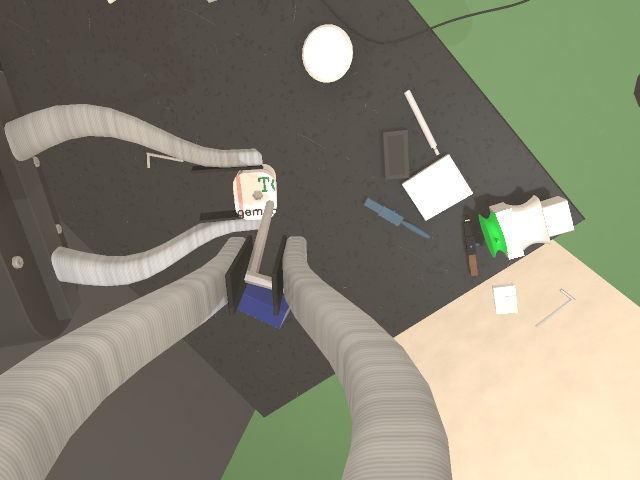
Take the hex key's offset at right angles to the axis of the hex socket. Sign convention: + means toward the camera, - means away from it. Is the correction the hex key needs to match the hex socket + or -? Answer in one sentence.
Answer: The correction is +.

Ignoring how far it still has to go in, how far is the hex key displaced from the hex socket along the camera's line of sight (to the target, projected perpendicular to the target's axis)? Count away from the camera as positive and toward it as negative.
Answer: +0.8 mm

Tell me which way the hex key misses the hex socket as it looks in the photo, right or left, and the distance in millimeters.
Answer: Right, 6.3 millimeters

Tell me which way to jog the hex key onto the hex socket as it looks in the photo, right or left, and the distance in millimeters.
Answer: Left, 6.3 millimeters

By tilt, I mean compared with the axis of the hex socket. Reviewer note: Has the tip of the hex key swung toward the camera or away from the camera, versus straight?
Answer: The tip has swung 10.1° toward the camera.

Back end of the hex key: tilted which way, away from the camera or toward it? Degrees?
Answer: Away from the camera, 10.1°

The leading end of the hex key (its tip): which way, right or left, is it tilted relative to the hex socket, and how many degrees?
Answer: Right, 3.7°
